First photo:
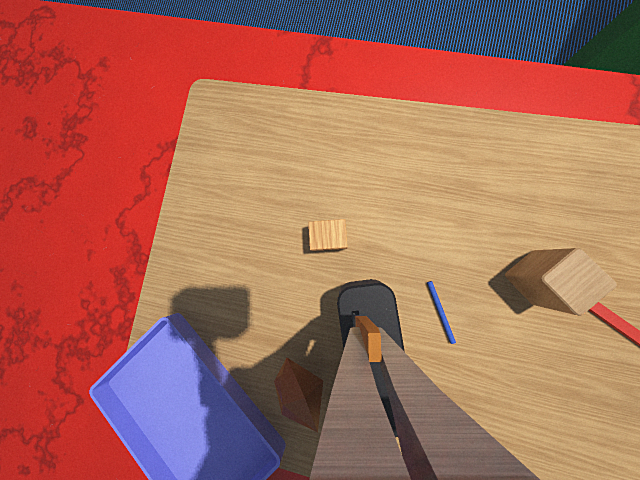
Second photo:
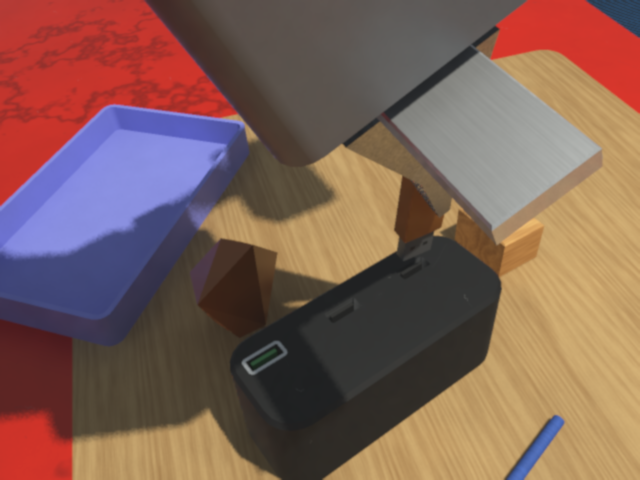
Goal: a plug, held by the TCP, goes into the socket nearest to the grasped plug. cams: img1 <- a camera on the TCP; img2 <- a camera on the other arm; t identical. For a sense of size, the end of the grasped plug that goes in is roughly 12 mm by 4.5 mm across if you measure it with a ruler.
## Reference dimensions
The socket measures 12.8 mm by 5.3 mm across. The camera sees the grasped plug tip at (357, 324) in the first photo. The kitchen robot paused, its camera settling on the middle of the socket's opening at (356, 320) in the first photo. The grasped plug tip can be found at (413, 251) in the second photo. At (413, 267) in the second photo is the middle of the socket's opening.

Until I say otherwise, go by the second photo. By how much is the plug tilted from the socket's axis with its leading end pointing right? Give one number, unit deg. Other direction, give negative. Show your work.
Leading end at (413, 251)
20 mm back along its center line: (420, 213)
If it were straight, that would be at (415, 209)
The difference has a component of 5.1 px right
At about 3.01 px/mm, that's 5.1 / 3.01 = 1.7 mm
Its back end leans asin(1.7 / 20) = 5° that way, so its leading end points left
Answer: -5

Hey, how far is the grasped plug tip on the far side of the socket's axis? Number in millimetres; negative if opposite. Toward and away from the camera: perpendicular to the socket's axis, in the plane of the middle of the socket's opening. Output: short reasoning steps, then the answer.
The second photo: leading end at (413, 251), socket at (413, 267)
The first photo: leading end at (357, 324), socket at (356, 320)
Let g be the gap along the axis, d the offset away from the second photo's camera, and s the offset to the right in the second photo
s ≈ -0.3 mm
In the second photo it looks 5.9 mm out along the axis: 0.69 g + 0.73 d = 5.9
In the first photo it looks 2.7 mm out along the axis: 0.21 g - 0.71 d - 0.67 s = 2.7
Solving: g = 9.3 mm, d = -0.8 mm
Answer: -0.8

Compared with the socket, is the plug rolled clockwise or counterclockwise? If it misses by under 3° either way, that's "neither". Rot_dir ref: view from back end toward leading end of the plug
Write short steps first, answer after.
Across its leading end, its midline runs from (399, 257) to (427, 245)
Matched to the socket, that would run from (400, 258) to (425, 244)
So it's rolled about 7° clockwise
Answer: Clockwise

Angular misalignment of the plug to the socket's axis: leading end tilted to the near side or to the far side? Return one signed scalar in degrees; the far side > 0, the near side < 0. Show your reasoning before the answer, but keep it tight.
If it were straight, the plug would be seen about 45° from end-on
It's seen about 40° from end-on
Its back end leans 45 - 40 = 5° to the near side, so its leading end points to the far side
Answer: 5
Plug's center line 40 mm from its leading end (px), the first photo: (370, 342)
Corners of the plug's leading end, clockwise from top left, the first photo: (354, 315), (361, 315), (361, 334), (354, 334)
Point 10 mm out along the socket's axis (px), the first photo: (357, 323)
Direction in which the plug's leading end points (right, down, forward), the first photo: [0.00, 0.12, 0.99]
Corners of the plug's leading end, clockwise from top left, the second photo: (395, 253), (423, 241), (430, 249), (402, 261)
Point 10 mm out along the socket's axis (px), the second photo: (414, 248)
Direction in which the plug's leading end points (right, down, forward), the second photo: [-0.01, 0.65, 0.76]
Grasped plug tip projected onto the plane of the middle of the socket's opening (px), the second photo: (412, 269)
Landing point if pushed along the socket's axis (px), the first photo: (357, 321)

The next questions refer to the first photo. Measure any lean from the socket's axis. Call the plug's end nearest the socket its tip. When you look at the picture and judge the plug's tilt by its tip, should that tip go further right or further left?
The tip should go further right.

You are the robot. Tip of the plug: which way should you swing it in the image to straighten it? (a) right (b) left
a
